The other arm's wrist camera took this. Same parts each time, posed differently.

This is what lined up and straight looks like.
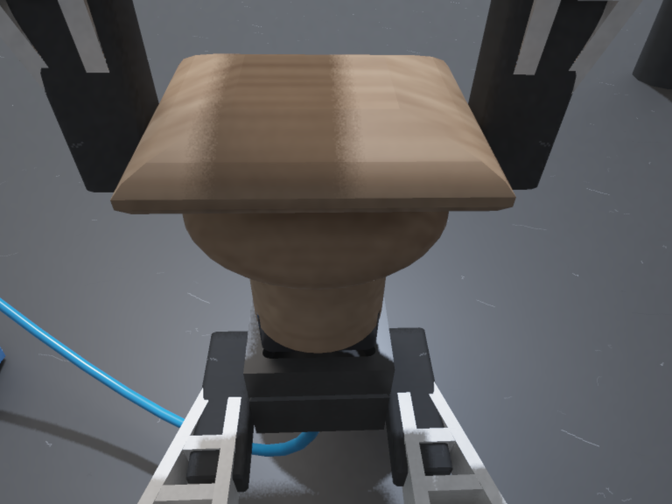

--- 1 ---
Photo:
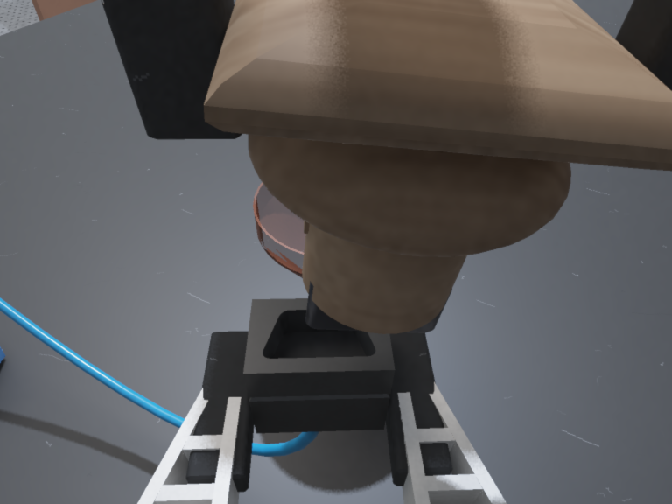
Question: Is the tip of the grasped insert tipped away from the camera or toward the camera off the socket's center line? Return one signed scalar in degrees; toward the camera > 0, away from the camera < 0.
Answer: -2

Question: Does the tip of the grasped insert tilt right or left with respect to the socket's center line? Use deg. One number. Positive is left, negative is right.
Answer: 6
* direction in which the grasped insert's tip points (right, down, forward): [-0.13, 0.68, 0.72]

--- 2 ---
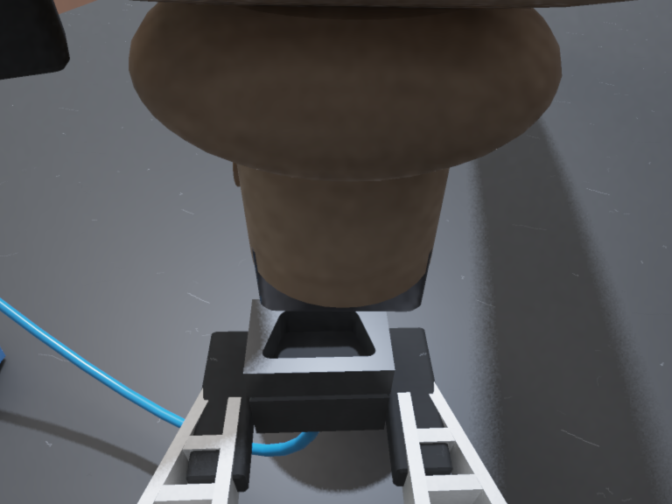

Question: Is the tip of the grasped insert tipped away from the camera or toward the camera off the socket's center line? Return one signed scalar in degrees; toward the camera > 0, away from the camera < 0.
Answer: 0

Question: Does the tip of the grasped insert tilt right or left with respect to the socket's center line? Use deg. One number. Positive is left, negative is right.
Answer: 0
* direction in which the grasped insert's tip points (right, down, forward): [-0.01, 0.72, 0.70]

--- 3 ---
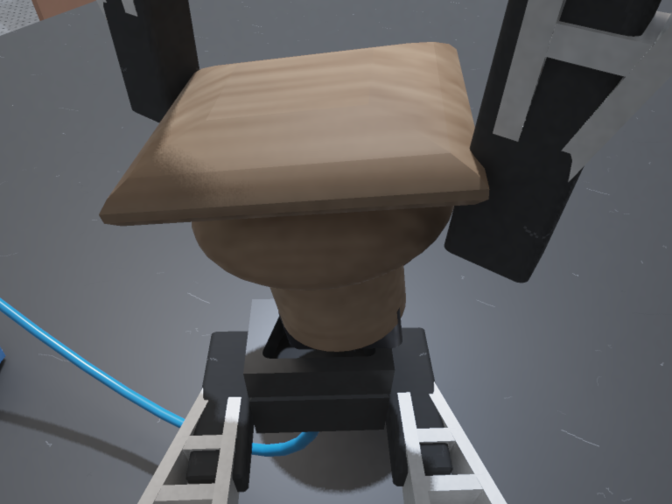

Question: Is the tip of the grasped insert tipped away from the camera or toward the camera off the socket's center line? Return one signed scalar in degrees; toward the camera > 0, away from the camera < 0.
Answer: -1

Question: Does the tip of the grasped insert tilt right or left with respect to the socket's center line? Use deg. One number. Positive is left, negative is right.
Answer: -10
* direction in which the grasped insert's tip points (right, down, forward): [0.14, 0.70, 0.70]

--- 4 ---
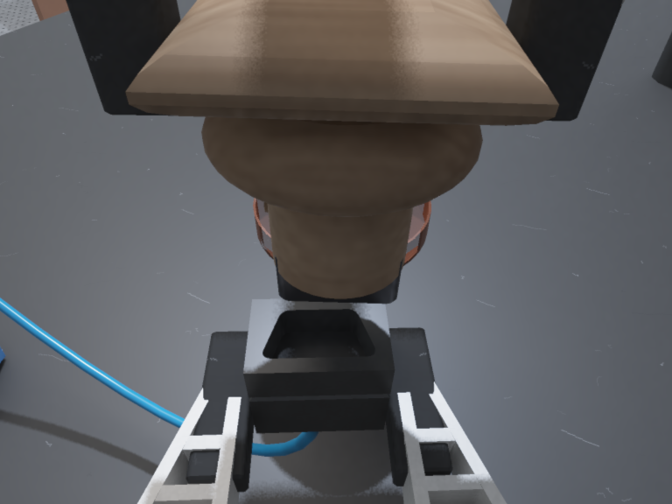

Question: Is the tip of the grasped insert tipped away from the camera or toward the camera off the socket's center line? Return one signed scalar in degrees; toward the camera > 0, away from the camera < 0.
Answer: 0

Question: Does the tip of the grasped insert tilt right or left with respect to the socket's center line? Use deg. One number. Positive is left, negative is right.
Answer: 0
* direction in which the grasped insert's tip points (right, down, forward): [-0.02, 0.72, 0.70]

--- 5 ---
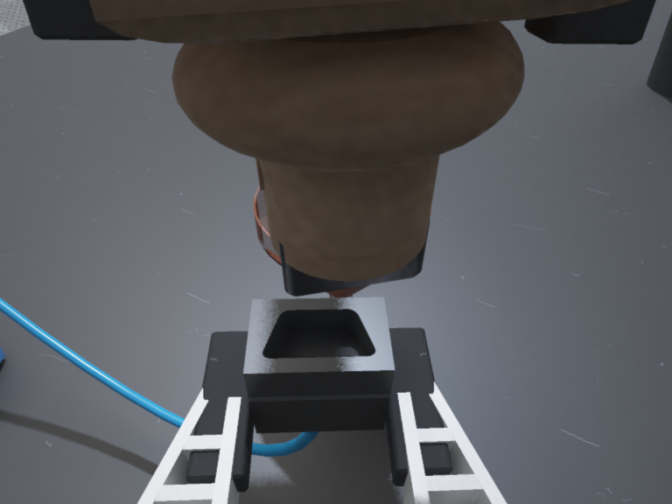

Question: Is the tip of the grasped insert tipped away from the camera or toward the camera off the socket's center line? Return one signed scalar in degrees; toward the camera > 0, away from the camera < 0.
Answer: 0

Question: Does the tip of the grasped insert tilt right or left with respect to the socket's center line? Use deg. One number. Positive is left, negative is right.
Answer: -1
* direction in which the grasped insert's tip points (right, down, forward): [0.00, 0.72, 0.70]

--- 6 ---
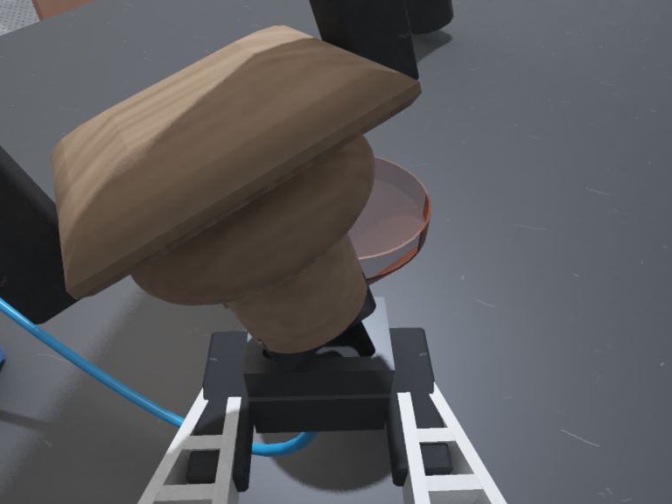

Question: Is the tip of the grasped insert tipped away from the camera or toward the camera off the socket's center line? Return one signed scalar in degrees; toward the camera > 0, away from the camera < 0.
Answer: -1

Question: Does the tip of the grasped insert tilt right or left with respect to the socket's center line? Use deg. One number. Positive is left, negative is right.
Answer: -19
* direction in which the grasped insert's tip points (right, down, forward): [0.30, 0.67, 0.68]

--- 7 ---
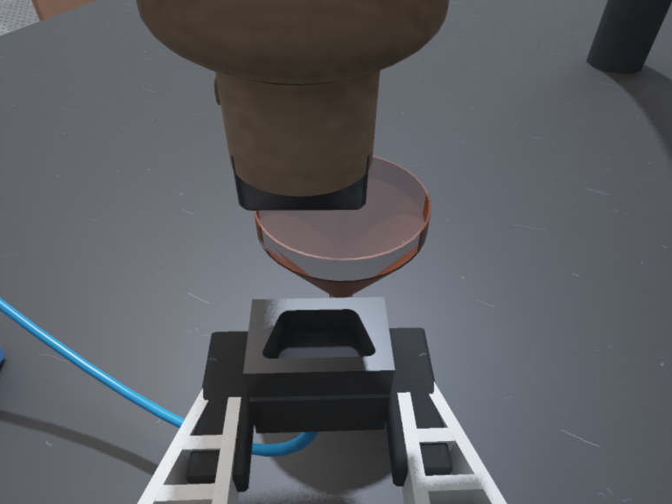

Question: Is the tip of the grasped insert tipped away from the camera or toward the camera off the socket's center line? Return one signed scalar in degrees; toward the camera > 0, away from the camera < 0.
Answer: -2

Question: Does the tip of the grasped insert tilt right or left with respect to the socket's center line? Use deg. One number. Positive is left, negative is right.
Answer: 0
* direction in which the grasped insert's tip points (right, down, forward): [-0.02, 0.69, 0.72]
